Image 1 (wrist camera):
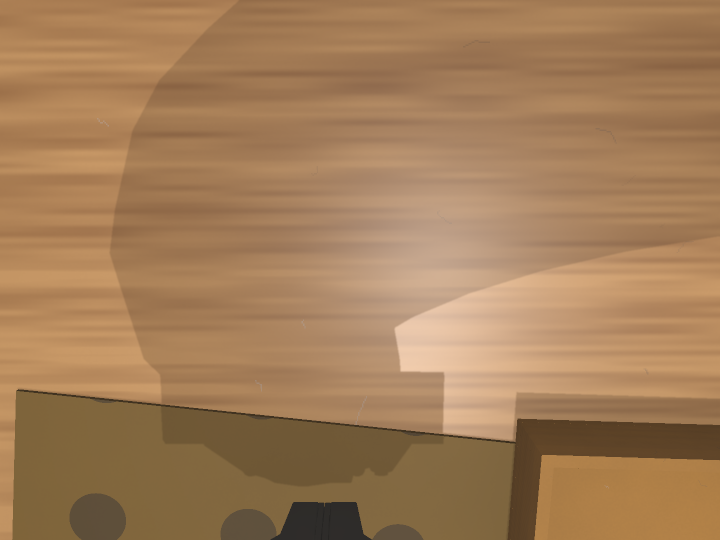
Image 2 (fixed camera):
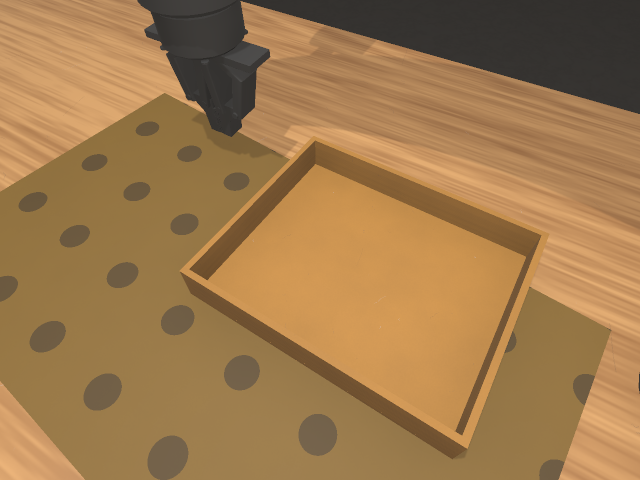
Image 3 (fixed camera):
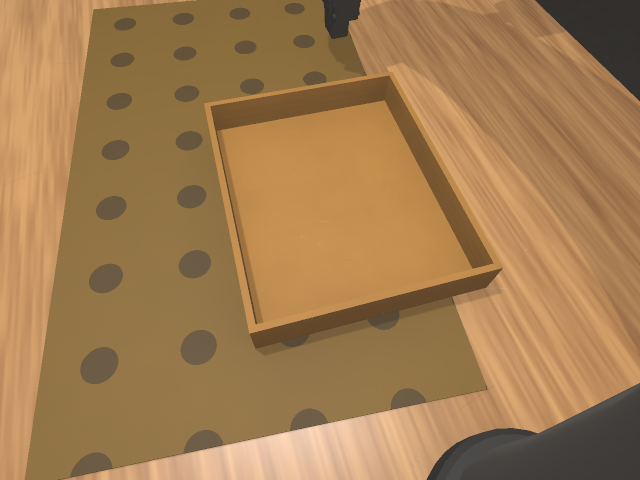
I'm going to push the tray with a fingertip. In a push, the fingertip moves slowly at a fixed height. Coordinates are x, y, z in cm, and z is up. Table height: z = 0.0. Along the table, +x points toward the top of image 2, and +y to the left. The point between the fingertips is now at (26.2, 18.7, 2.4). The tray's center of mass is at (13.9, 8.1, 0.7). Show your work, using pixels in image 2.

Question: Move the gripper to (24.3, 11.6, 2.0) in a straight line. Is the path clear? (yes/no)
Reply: Path of the gripper's tip: (226, 127) to (315, 147)
Height above the table: 2.4 cm to 2.0 cm
After 5.7 cm, a finger hits the tray at (303, 147).
Answer: no
